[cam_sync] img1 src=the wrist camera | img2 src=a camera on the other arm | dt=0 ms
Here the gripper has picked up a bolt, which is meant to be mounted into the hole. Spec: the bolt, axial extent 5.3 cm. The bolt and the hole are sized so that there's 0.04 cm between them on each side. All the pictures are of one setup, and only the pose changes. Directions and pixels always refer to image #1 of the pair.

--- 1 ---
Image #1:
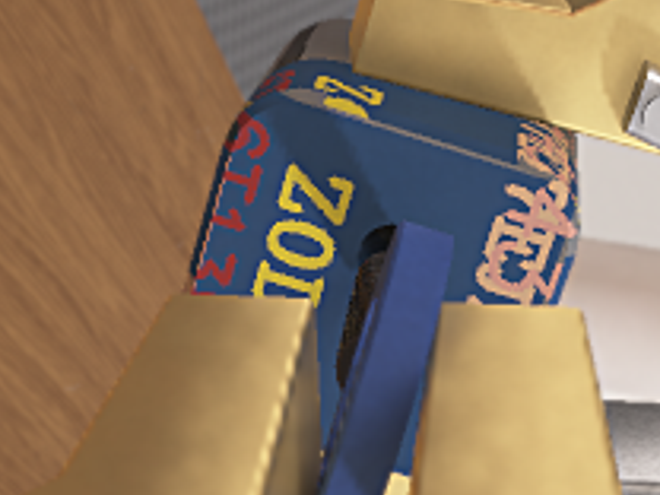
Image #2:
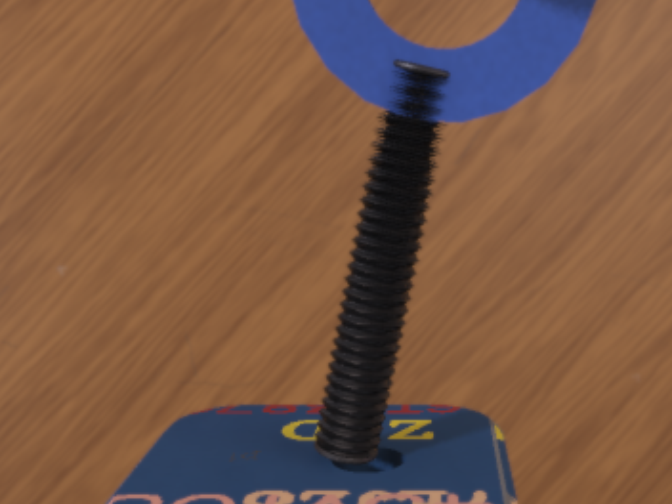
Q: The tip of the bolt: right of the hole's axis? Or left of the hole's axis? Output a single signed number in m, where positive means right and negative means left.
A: 0.000

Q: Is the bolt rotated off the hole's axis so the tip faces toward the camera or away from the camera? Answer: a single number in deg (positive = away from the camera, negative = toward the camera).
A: 12

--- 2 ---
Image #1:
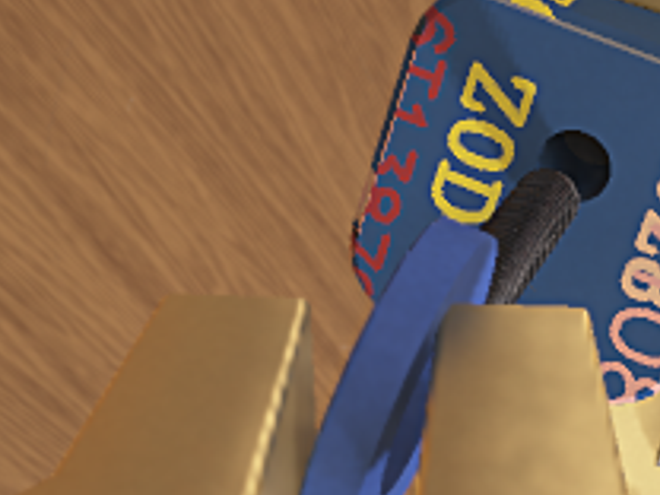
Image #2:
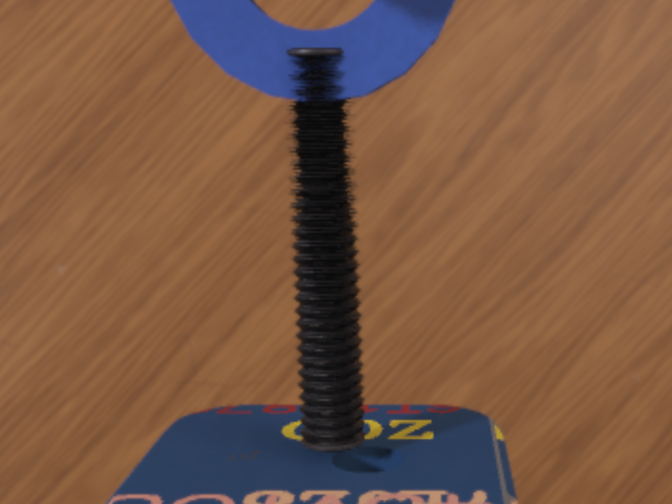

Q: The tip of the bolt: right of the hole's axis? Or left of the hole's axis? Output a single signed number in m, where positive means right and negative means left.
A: -0.002

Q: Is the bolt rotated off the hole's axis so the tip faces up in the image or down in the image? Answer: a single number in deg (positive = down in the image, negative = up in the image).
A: 0

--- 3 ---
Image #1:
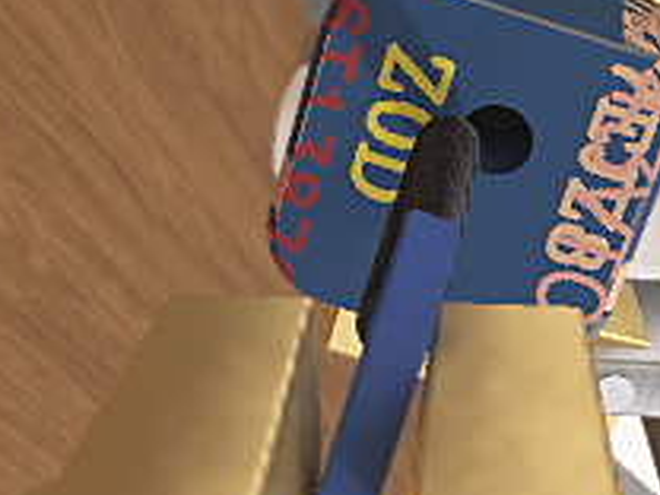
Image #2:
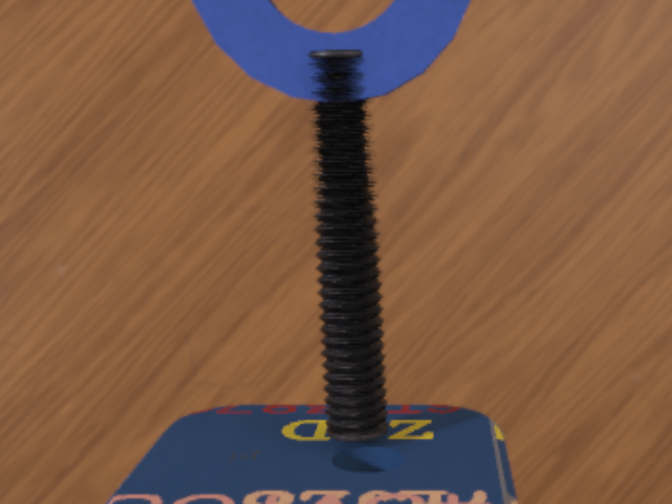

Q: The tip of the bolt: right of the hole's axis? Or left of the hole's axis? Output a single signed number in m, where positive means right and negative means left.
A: -0.004

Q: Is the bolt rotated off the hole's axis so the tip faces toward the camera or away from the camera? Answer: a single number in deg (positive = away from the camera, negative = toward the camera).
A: -1

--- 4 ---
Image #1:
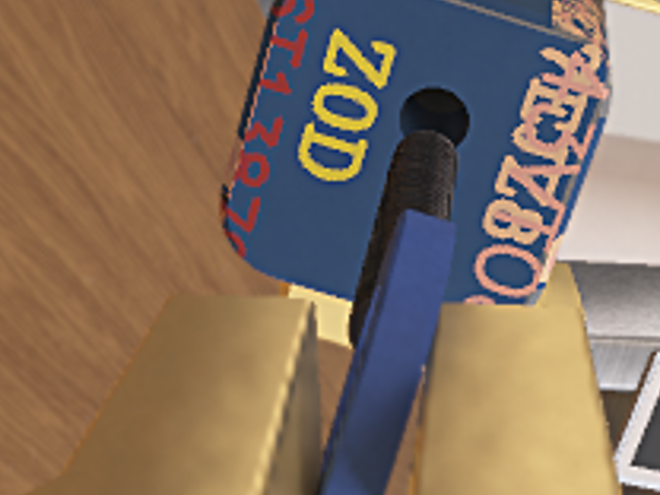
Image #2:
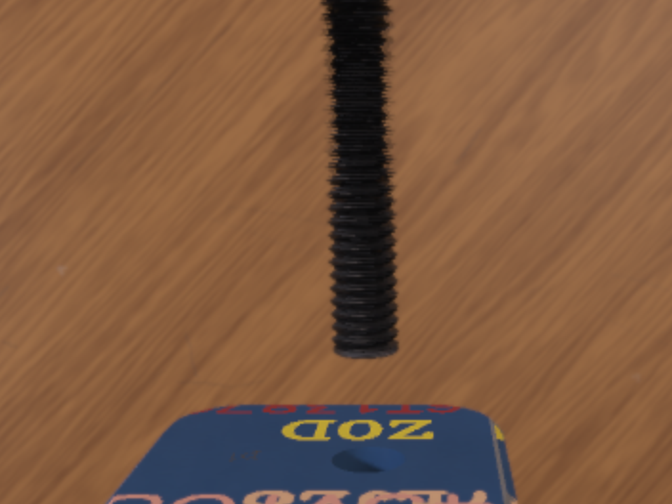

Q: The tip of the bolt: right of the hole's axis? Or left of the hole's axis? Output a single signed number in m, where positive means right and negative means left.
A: 0.000

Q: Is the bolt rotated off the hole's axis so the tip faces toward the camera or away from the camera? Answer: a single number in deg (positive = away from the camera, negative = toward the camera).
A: 0

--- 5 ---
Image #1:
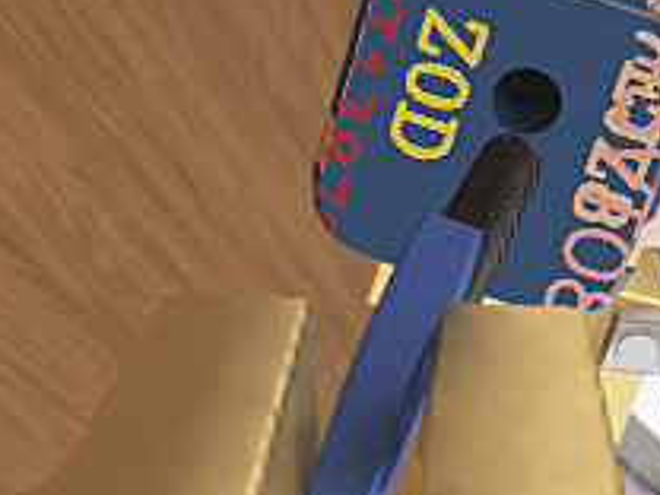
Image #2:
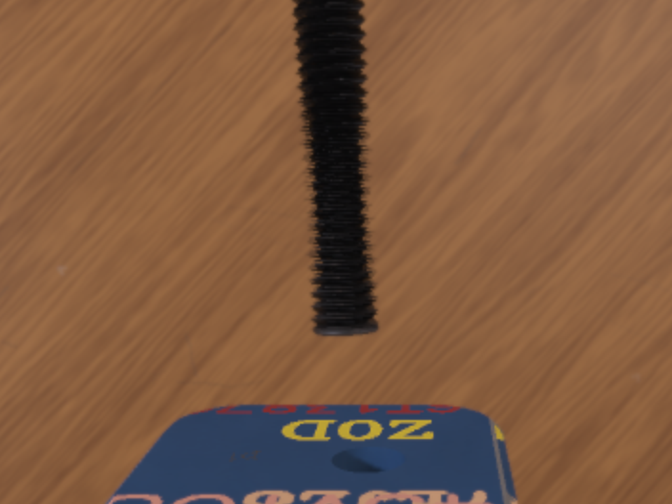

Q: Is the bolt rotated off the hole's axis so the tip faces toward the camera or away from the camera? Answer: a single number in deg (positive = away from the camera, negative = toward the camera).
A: -1
